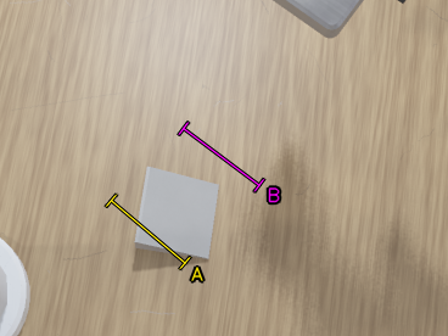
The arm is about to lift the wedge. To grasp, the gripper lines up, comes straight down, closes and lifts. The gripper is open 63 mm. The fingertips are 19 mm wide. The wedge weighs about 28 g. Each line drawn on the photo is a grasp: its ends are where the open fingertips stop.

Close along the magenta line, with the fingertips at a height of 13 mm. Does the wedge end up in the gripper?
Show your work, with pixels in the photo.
Open fingertips: (183, 128) and (259, 185)
Way in: clear.
Between the pads: nothing. They close 16 mm to the side of it.
Answer: No.
